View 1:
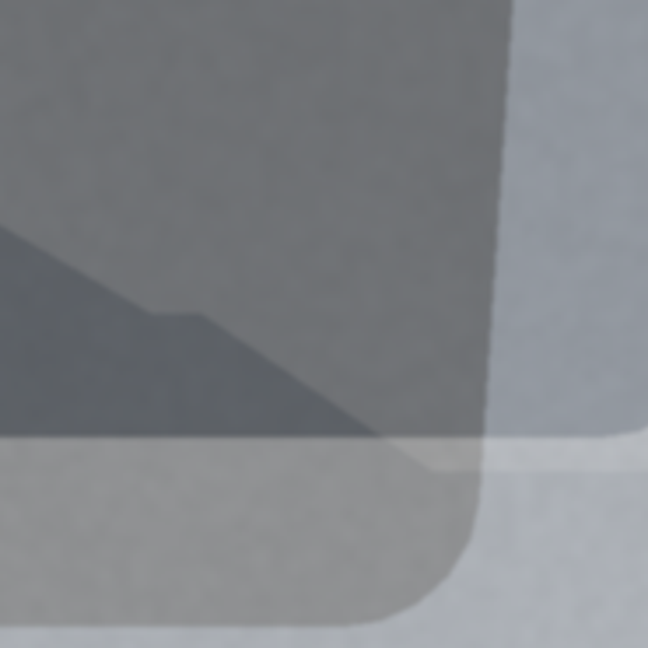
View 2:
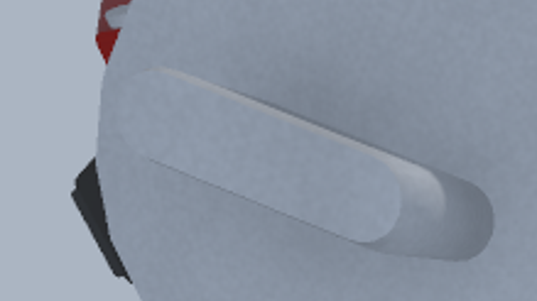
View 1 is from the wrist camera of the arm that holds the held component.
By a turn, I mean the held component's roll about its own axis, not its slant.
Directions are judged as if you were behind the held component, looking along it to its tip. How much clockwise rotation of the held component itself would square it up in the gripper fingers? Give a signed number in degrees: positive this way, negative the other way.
27
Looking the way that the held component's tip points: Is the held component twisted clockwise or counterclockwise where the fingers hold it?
counterclockwise
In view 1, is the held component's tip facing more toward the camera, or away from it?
away
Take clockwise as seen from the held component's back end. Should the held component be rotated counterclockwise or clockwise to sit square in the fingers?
clockwise
